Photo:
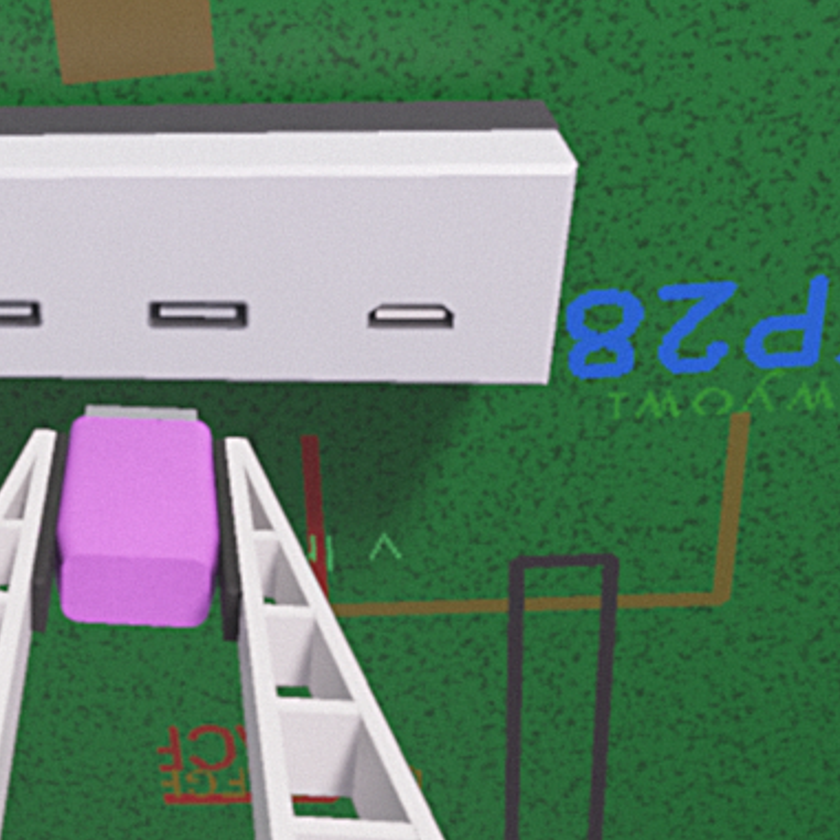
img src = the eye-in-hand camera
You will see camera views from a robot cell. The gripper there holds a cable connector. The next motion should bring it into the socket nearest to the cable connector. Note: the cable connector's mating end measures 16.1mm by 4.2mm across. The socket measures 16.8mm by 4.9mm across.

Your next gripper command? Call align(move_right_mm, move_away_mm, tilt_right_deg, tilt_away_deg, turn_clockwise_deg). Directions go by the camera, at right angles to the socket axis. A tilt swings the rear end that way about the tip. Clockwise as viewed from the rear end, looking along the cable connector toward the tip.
align(8.0, 4.5, -2, 9, -3)
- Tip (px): [140, 420]
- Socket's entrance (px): [198, 314]
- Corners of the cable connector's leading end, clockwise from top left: [86, 405], [196, 409], [195, 435], [85, 431]
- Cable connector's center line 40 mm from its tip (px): [136, 563]
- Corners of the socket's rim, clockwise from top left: [149, 302], [246, 302], [246, 327], [150, 326]
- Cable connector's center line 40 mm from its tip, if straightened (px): [123, 604]
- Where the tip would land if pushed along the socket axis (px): [153, 289]
